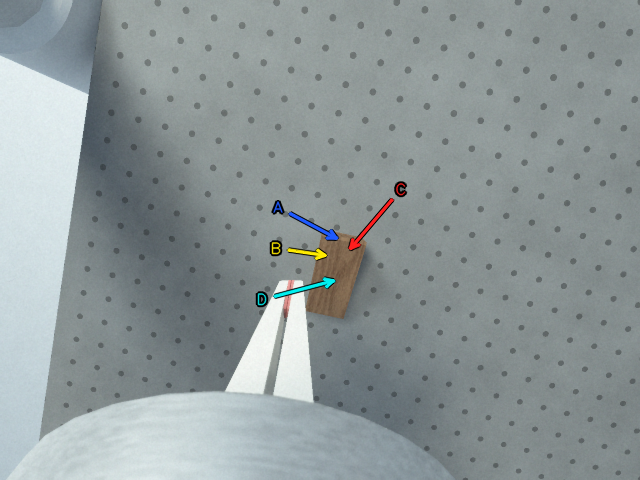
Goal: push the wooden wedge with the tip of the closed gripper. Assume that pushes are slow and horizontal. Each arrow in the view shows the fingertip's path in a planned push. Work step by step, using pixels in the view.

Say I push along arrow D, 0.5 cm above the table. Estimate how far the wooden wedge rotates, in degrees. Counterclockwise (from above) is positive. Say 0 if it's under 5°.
Center of mass: (335, 266)
Path: (275, 296) to (333, 280)
Looking along the push, its line passes 1.1 cm right of the center of mass.
Pushing on the right turns it counterclockwise.
Answer: 34
